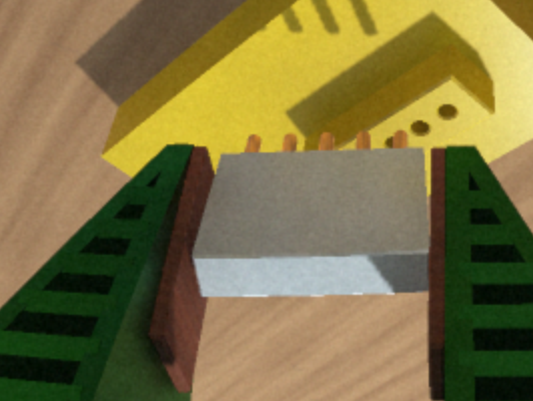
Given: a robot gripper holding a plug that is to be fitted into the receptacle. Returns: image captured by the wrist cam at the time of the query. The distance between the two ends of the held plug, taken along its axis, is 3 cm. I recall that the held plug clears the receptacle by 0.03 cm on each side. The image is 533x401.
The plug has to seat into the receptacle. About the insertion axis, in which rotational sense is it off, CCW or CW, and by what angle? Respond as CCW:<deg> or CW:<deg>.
CW:40
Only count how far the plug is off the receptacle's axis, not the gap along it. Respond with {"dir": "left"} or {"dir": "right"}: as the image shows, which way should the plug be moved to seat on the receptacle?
{"dir": "right"}
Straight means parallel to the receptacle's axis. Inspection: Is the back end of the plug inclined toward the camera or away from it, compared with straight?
The back end is inclined 16° toward the camera.
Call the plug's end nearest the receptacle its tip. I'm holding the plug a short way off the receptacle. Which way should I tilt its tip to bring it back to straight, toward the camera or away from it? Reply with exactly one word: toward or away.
toward
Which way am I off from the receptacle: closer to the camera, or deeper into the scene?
Closer to the camera.
